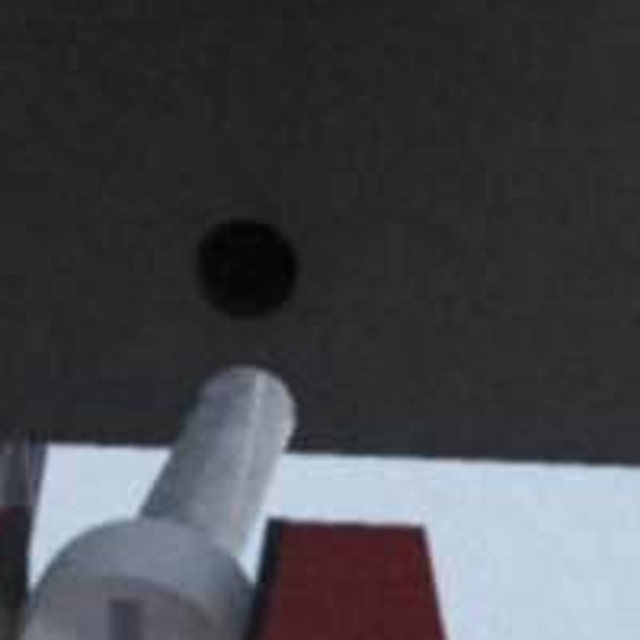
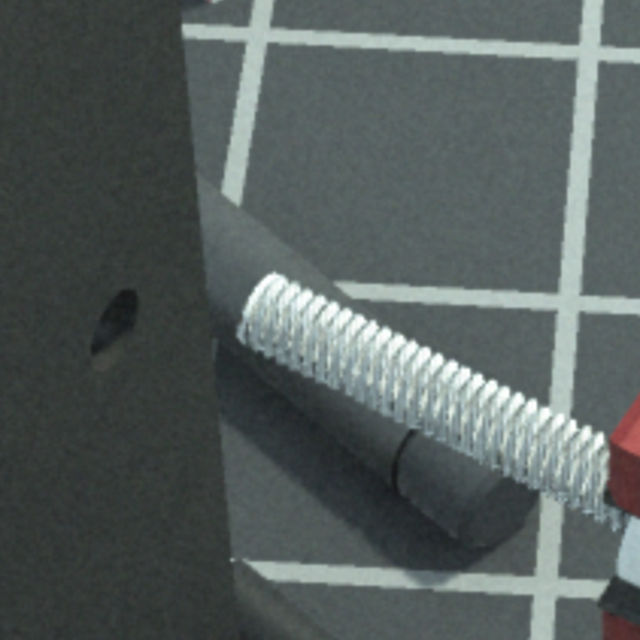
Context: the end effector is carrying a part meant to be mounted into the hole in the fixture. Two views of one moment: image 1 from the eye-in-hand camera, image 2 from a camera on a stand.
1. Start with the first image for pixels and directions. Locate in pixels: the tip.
(246, 412)

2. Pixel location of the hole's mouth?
(245, 270)

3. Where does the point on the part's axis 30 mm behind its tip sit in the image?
(160, 601)

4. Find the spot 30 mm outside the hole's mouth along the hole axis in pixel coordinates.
(201, 448)

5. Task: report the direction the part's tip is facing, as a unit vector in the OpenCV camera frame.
[0.06, -0.38, 0.92]

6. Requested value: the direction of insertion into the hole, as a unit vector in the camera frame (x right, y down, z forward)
[0.00, -0.42, 0.91]

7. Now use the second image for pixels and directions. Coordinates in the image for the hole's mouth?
(114, 330)

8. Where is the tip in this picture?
(257, 308)

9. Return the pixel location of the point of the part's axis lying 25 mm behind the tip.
(553, 454)

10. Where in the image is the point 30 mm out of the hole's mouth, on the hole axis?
(477, 478)

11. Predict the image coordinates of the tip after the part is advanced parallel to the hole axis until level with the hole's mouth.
(157, 267)

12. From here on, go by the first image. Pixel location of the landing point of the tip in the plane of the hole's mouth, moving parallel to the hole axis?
(256, 363)

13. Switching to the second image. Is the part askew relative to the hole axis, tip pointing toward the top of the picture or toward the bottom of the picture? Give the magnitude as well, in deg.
Up, 4.3 deg

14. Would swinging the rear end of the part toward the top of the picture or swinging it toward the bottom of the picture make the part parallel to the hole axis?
Up

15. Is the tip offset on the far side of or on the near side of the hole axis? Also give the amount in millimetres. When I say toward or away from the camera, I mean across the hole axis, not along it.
Far side, 3.0 mm

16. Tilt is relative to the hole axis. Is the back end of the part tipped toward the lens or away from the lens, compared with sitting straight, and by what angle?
Away from the lens, 1.6°

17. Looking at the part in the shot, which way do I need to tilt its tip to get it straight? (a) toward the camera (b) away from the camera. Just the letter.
b

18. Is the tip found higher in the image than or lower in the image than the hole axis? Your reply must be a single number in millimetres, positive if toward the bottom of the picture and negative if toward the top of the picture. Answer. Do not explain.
-5.5

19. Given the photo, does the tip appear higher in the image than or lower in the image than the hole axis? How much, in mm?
Higher, 5.5 mm

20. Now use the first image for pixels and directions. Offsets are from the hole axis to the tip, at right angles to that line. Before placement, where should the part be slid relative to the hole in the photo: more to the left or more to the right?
It should be slid more to the left.
